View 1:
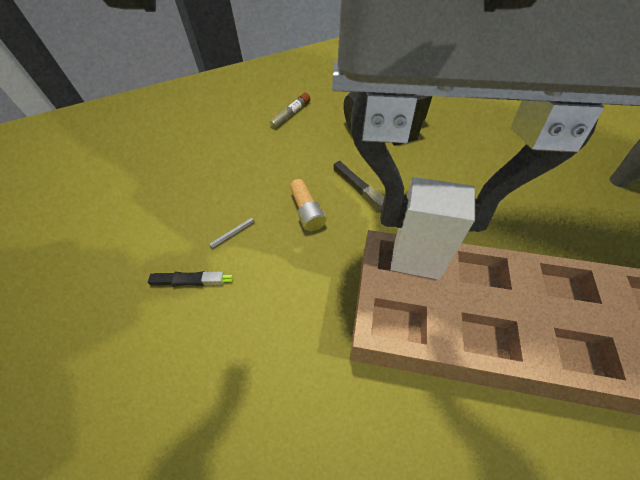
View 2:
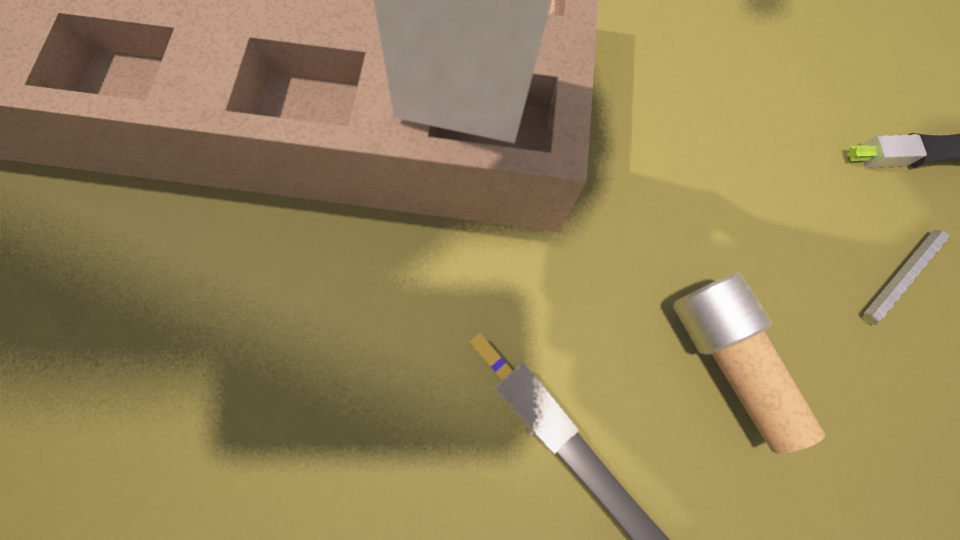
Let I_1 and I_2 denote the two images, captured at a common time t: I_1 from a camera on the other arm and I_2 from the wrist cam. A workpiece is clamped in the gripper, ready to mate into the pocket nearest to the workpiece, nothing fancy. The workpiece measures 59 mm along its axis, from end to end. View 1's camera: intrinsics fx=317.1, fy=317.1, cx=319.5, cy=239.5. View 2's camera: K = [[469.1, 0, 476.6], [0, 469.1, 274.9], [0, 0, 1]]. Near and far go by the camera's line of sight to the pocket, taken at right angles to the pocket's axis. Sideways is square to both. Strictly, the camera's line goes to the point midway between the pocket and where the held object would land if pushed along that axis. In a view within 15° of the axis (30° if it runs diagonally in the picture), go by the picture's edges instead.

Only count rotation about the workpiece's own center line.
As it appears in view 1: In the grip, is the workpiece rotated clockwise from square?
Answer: yes

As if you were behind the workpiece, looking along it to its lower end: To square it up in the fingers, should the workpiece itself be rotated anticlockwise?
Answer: yes
